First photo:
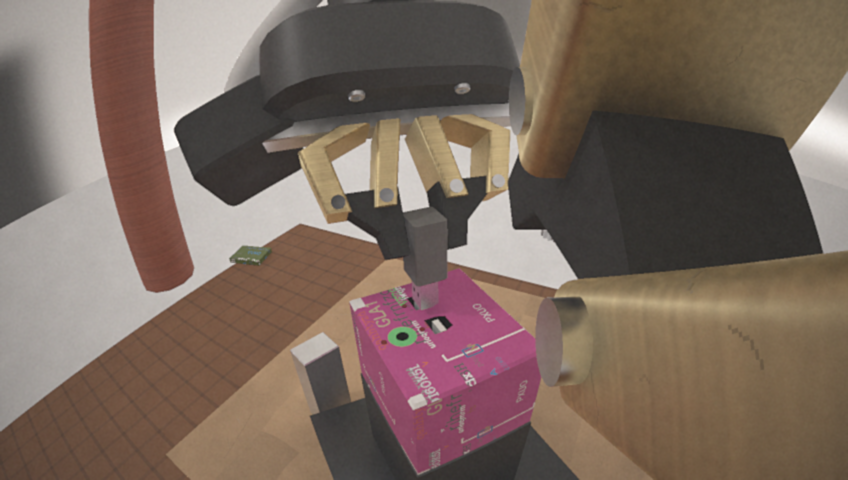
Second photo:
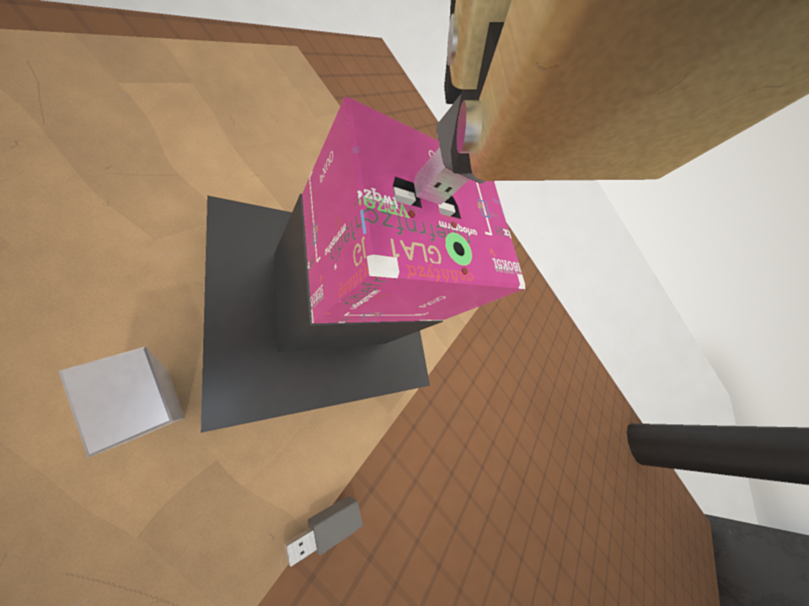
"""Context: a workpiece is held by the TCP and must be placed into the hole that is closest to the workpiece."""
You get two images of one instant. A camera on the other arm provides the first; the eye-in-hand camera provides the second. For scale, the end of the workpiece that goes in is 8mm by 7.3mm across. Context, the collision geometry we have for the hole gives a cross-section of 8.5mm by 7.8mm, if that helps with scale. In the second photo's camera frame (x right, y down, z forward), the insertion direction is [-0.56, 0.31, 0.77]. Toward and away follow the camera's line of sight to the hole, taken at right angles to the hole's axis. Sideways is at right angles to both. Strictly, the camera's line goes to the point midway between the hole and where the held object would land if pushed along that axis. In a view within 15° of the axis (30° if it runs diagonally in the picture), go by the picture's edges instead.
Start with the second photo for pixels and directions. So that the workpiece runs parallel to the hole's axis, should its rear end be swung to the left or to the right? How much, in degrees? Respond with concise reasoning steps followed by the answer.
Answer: Tip at (426, 189)
10 mm back along its center line: (452, 162)
If it were straight, that would be at (452, 162)
The difference has a component of 0.0 px to the left
At about 4.46 px/mm, that's 0.0 / 4.46 = 0.0 mm
Its rear end leans asin(0.0 / 10) = 0° that way
So: 0°

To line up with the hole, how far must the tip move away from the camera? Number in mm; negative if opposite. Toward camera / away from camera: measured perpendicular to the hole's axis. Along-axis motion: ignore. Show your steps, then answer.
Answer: The second photo: tip at (426, 189), hole at (406, 191)
The first photo: tip at (425, 301), hole at (420, 301)
Let g be the gap along the axis, d the offset away from the second photo's camera, and s the offset to the right in the second photo
s ≈ 3.1 mm
In the second photo it looks 3.9 mm out along the axis: 0.8 g + 0.6 d - 0.02 s = 3.9
In the first photo it looks 2.0 mm across the axis (right is positive): 0.95 d - 0.32 s = 2.0
Solving: g = 2.6 mm, d = 3.1 mm
So: -3.1

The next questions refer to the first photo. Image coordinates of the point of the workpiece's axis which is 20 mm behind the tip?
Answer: (424, 254)

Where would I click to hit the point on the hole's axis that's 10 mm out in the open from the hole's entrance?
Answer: (419, 279)

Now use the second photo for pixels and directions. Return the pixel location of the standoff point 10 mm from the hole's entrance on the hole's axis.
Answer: (431, 165)

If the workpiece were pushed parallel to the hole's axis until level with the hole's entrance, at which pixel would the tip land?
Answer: (420, 195)

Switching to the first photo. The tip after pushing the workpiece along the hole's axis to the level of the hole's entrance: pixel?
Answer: (426, 307)

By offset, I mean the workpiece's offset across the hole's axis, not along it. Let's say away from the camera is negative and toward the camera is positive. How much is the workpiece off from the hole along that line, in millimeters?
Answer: +3.9 mm
